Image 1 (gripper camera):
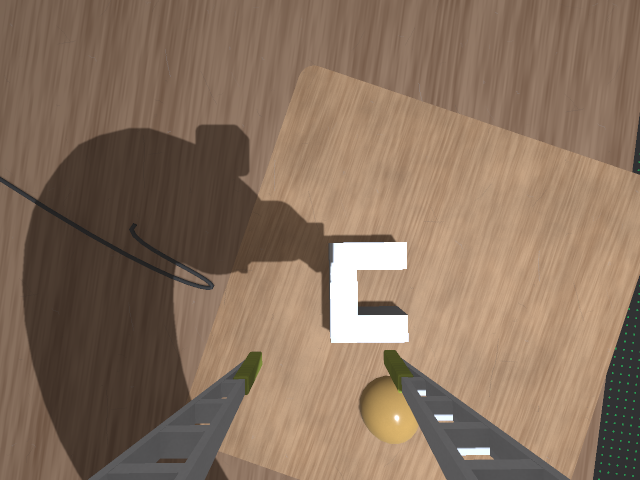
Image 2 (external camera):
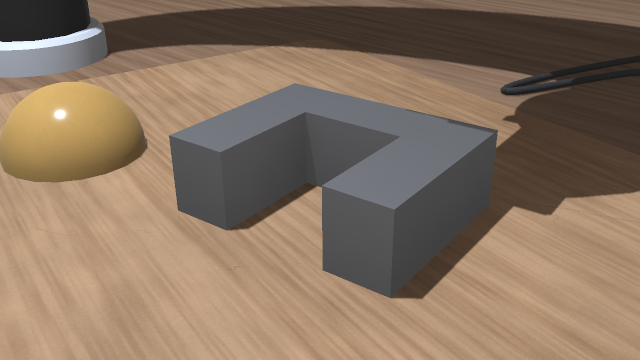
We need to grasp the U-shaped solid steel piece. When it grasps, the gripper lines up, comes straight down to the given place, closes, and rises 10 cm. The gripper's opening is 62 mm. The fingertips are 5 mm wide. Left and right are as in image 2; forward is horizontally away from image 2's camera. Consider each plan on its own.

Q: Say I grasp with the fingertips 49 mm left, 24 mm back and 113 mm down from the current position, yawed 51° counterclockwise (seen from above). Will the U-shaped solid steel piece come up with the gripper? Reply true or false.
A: false

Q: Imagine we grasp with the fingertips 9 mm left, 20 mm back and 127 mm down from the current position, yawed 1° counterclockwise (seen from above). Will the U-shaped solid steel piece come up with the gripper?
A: Yes

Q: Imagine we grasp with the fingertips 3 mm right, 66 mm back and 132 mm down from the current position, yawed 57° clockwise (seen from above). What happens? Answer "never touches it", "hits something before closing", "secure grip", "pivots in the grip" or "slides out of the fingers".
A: pivots in the grip

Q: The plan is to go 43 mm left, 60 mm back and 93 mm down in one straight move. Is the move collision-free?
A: Yes

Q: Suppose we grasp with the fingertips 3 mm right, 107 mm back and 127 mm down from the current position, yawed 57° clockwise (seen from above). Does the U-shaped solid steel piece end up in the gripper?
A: No.

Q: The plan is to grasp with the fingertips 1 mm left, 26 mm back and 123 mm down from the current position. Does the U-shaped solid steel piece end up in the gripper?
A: Yes.

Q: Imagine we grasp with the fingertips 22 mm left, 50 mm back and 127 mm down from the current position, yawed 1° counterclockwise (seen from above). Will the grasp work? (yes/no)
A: no

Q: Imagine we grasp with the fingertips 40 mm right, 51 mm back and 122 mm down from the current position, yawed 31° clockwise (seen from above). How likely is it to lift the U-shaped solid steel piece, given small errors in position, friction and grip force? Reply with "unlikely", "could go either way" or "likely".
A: unlikely
